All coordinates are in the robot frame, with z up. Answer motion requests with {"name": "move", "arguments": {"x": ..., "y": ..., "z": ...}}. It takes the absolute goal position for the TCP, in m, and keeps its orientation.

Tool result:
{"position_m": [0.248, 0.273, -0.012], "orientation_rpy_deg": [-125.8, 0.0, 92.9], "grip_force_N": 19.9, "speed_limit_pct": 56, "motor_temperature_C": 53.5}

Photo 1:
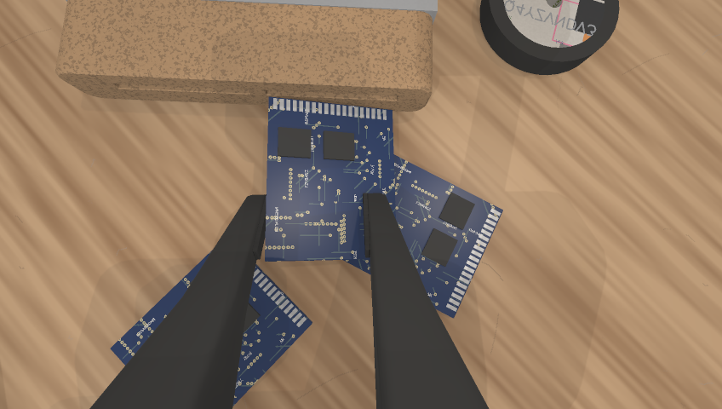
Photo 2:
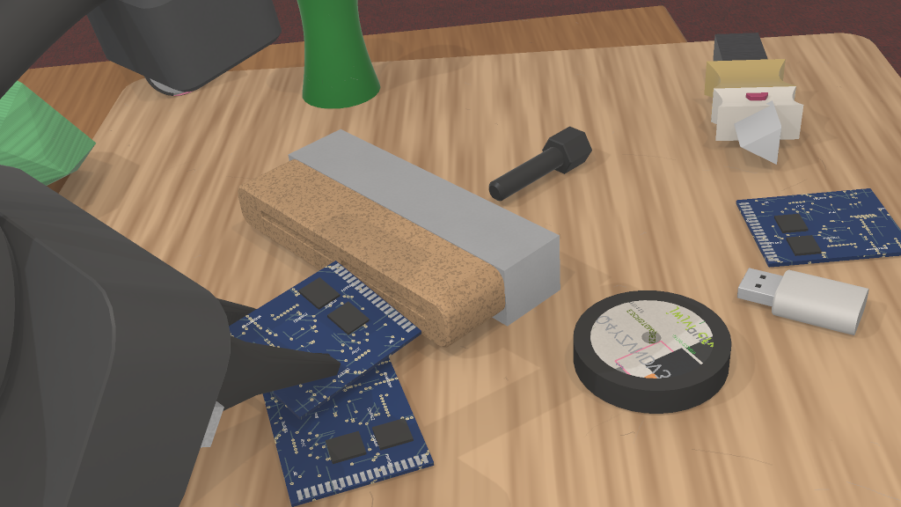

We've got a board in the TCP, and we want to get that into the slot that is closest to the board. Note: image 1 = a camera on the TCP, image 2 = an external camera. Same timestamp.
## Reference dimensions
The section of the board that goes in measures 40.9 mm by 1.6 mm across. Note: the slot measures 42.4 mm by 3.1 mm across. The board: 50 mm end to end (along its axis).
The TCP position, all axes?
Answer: [0.248, 0.273, -0.012]

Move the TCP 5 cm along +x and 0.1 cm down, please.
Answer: {"name": "move", "arguments": {"x": 0.298, "y": 0.273, "z": -0.013}}
